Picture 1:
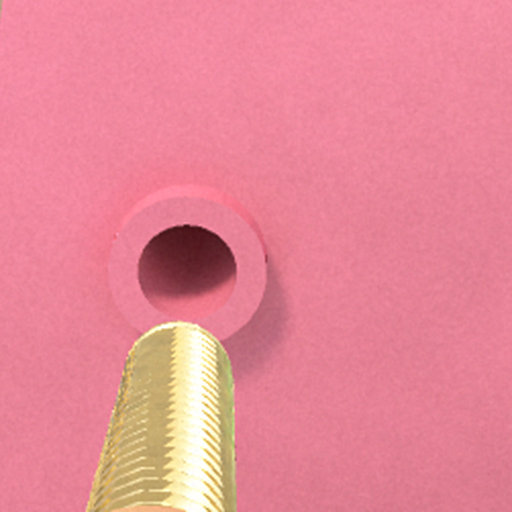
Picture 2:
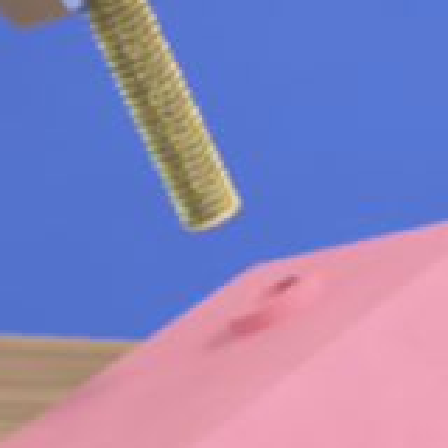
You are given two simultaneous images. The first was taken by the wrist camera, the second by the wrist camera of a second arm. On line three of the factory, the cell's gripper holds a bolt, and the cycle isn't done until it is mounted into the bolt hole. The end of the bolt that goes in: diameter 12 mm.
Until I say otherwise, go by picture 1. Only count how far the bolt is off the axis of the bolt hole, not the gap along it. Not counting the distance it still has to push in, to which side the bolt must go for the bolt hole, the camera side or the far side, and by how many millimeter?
To the camera side, 3 mm.

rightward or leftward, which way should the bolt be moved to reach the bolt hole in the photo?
leftward

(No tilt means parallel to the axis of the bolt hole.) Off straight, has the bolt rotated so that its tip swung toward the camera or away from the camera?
Away from the camera
